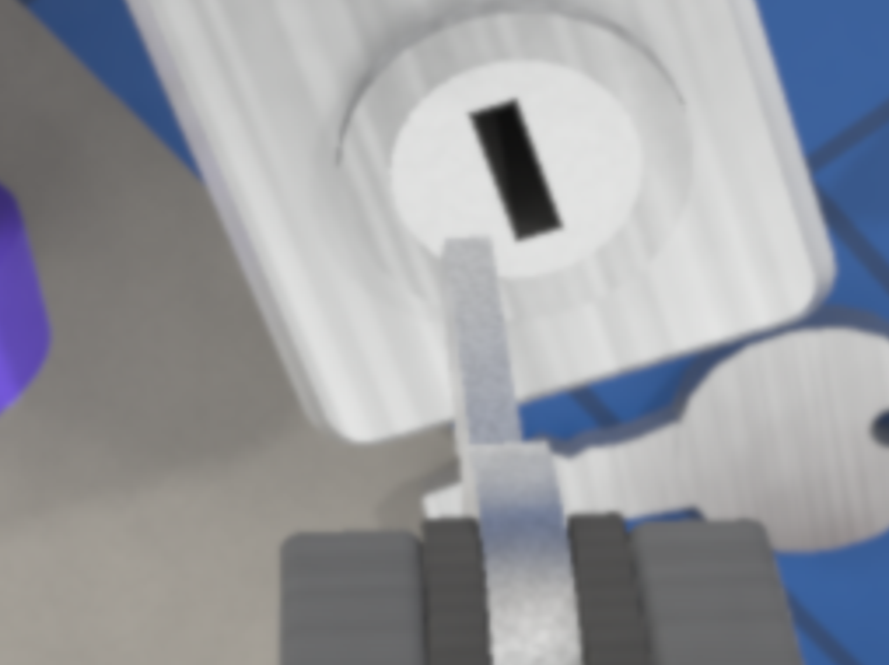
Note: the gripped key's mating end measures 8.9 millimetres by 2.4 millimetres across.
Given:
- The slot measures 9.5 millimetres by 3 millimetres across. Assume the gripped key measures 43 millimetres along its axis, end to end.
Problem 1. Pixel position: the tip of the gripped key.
(464, 273)
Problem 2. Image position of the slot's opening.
(516, 170)
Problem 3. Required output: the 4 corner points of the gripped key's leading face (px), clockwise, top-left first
(441, 253), (486, 251), (487, 292), (442, 294)
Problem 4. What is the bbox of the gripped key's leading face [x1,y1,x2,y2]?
[441, 251, 487, 294]
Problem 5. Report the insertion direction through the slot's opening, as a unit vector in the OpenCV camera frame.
[-0.01, -0.42, 0.91]
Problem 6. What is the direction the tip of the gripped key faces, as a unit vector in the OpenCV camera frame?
[-0.03, -0.46, 0.89]
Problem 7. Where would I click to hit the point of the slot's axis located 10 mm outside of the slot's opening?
(531, 263)
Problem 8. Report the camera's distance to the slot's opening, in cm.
14.9 cm
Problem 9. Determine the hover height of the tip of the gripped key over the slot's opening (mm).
12.9 mm
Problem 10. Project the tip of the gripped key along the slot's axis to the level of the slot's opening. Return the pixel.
(450, 152)
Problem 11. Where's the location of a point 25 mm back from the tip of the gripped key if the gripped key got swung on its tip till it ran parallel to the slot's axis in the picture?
(500, 578)
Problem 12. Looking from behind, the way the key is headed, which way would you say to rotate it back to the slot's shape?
Counterclockwise.
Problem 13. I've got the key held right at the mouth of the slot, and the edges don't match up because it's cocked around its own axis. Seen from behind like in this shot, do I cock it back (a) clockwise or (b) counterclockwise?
b
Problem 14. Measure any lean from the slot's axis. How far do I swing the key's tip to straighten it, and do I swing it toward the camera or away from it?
3°, away from the camera
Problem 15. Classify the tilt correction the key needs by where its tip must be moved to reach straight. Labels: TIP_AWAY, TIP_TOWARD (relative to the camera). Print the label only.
TIP_AWAY
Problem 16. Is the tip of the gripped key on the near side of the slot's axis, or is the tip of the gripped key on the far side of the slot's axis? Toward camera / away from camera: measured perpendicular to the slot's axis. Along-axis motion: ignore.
Near side
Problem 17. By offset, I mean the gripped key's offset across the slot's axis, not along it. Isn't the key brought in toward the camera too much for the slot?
Yes
